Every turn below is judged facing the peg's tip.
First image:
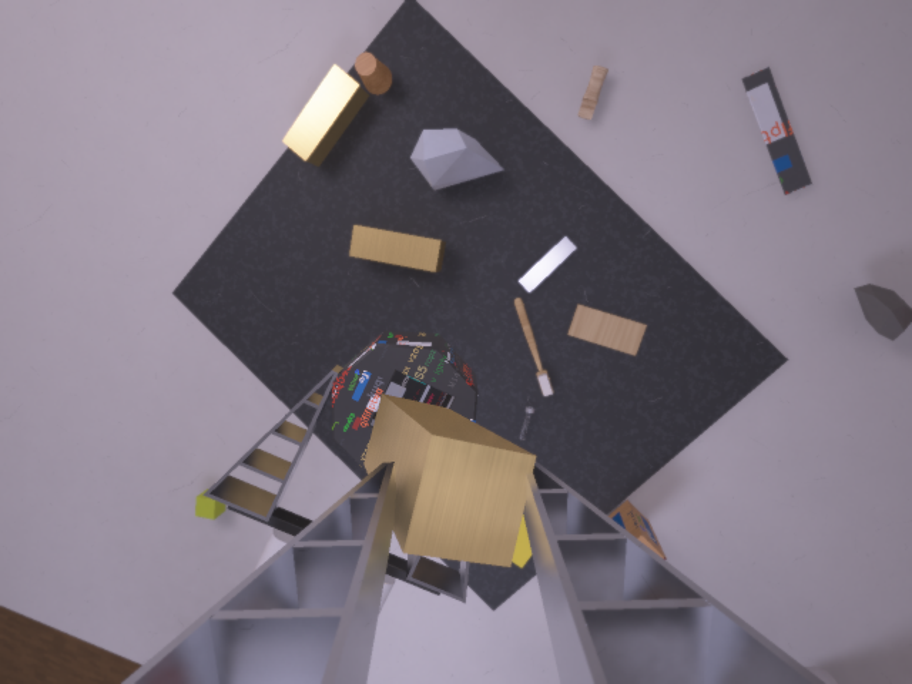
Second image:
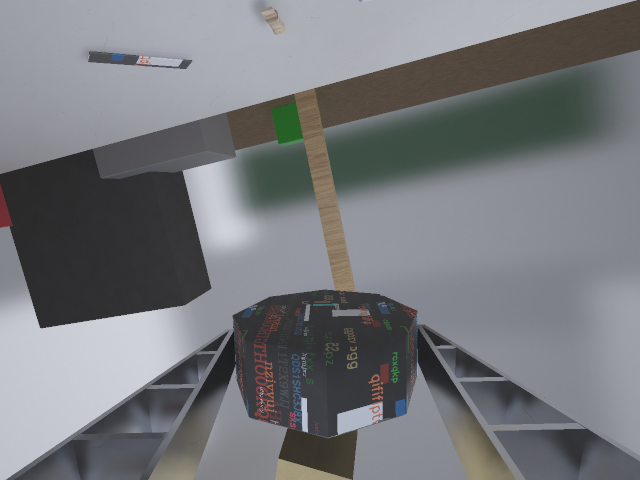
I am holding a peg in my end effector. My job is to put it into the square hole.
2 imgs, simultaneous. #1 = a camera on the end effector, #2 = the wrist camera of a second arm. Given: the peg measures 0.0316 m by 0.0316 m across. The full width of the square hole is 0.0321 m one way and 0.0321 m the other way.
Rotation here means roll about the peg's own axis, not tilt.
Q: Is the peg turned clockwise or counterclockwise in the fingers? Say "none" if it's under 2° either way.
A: counterclockwise

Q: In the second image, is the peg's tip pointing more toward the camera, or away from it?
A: toward
